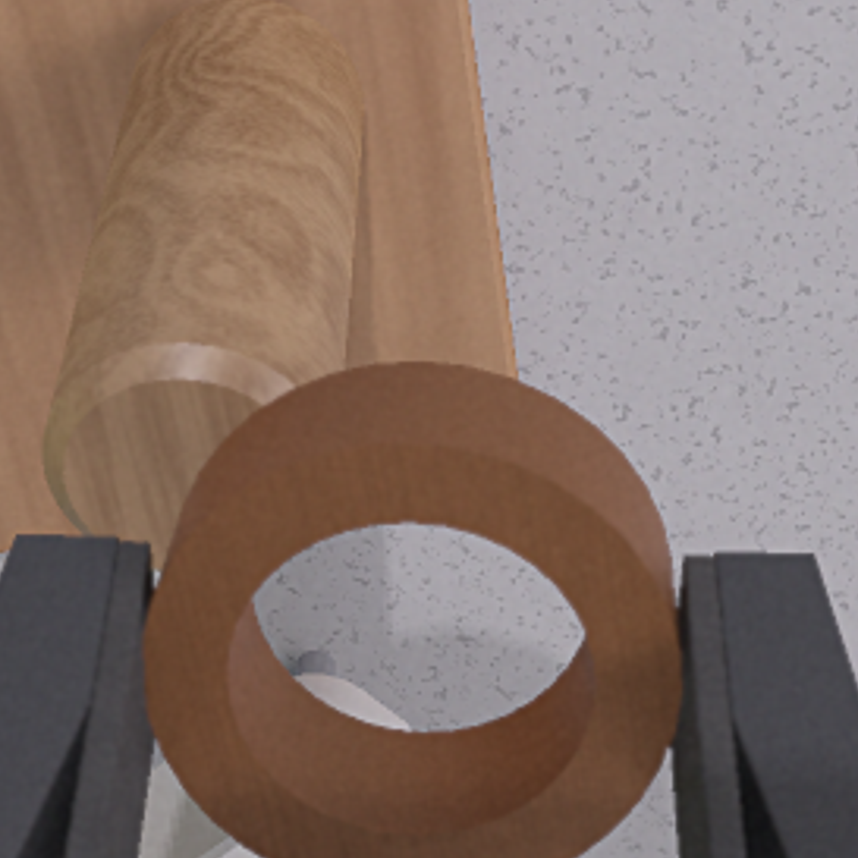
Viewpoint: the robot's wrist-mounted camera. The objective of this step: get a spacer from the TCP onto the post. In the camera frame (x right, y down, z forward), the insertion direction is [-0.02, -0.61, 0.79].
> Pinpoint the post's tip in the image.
(187, 479)
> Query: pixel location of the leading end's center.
(422, 588)
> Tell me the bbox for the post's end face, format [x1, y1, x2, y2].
[64, 379, 309, 573]
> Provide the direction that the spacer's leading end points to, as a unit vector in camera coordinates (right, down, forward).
[0.01, -0.47, 0.88]
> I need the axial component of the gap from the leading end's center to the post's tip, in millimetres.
18.9
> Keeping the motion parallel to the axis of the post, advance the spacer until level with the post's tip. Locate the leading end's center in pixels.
(426, 434)
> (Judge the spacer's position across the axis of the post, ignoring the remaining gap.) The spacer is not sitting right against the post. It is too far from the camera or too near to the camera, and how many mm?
Too near to the camera, by 6.8 mm.
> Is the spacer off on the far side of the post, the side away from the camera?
No
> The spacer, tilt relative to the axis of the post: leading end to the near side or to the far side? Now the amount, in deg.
10° to the far side
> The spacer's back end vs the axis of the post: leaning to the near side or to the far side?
Near side
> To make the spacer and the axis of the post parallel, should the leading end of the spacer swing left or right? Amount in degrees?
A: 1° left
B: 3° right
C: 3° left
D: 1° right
C
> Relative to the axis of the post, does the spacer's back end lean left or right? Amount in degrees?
3° left
